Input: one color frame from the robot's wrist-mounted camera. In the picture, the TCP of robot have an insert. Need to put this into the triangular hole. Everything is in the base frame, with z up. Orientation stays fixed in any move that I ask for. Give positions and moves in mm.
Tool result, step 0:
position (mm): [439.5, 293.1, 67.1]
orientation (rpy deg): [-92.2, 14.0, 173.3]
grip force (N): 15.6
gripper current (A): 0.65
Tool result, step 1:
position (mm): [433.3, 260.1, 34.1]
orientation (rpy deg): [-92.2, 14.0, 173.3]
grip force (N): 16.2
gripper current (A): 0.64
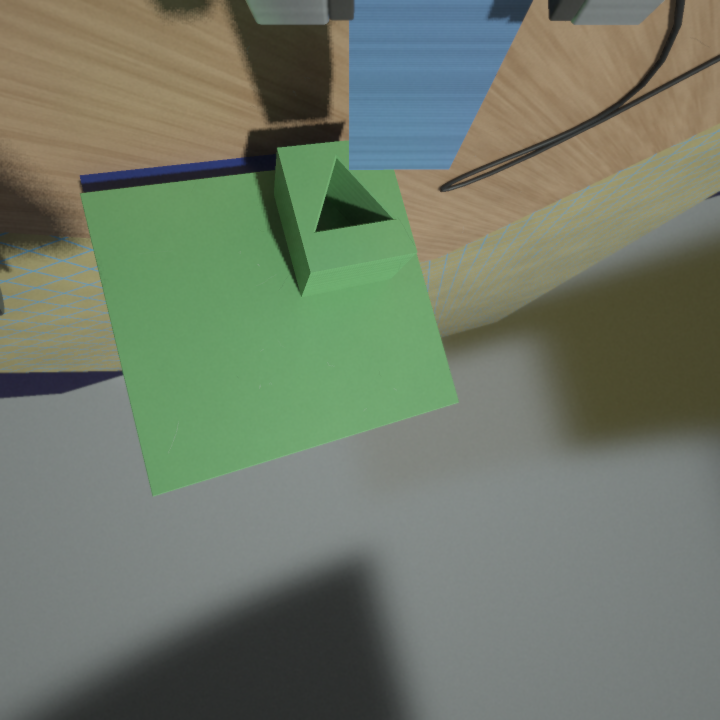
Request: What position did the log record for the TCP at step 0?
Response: [439.5, 293.1, 67.1]
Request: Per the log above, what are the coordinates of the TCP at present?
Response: [433.3, 260.1, 34.1]
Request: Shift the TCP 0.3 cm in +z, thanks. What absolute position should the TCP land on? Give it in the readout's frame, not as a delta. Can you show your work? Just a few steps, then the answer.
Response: Now at [433.3, 260.1, 34.1]
Move by [0.0, 0.0, 3.0]
x: 433.3 + 0.0 = 433.3
y: 260.1 + 0.0 = 260.1
z: 34.1 + 3.0 = 37.1
Answer: [433.3, 260.1, 37.1]
